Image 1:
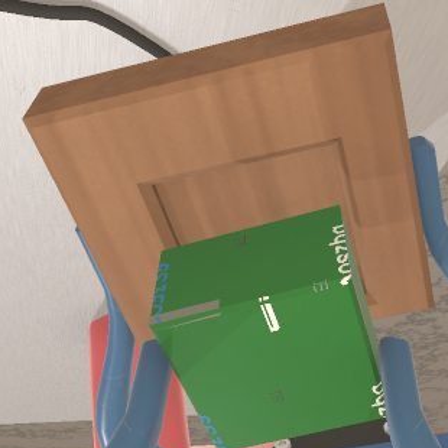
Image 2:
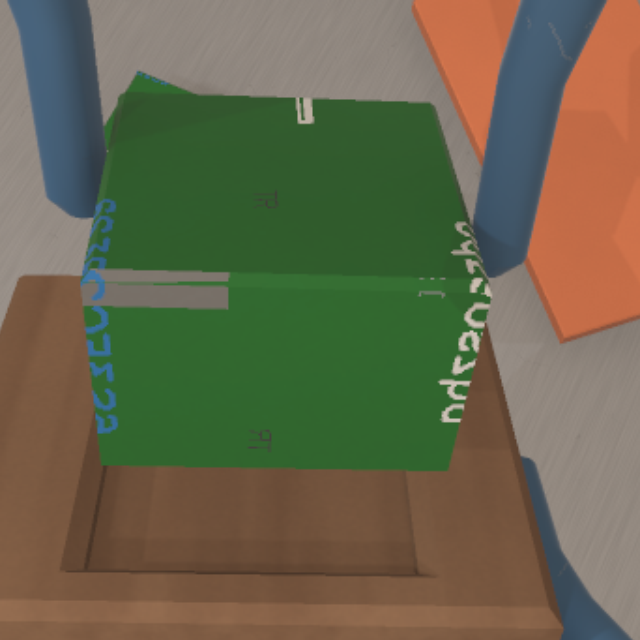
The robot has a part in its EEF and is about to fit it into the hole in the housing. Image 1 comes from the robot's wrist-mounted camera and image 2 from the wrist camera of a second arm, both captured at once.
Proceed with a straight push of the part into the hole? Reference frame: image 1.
Not yet. Tilt the part's rear end 2° left, pivoting on its leading end. Shift the part 2.5 mm left and 1.6 mm towards the camera. Then guide it straight in.
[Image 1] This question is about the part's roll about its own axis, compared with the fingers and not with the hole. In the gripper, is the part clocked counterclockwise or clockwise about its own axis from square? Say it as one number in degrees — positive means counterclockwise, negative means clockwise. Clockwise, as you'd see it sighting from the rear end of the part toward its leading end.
15
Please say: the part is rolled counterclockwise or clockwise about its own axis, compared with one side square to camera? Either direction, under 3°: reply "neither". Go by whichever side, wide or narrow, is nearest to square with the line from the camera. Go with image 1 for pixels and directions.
Counterclockwise
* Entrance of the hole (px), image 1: (265, 247)
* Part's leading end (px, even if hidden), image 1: (275, 295)
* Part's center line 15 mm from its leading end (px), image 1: (277, 347)
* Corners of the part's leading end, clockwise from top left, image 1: (167, 250), (336, 207), (372, 336), (225, 370)
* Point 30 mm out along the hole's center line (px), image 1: (260, 342)
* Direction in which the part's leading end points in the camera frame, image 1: [-0.05, -0.67, 0.74]
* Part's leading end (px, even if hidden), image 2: (272, 363)
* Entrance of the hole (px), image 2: (255, 442)
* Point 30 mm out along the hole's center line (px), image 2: (254, 222)
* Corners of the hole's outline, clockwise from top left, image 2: (122, 347), (393, 351), (421, 562), (81, 557)
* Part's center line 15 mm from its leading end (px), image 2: (279, 244)
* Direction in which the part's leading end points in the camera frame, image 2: [-0.05, 0.71, 0.71]
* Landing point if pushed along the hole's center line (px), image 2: (270, 456)
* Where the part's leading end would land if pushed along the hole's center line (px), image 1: (277, 254)
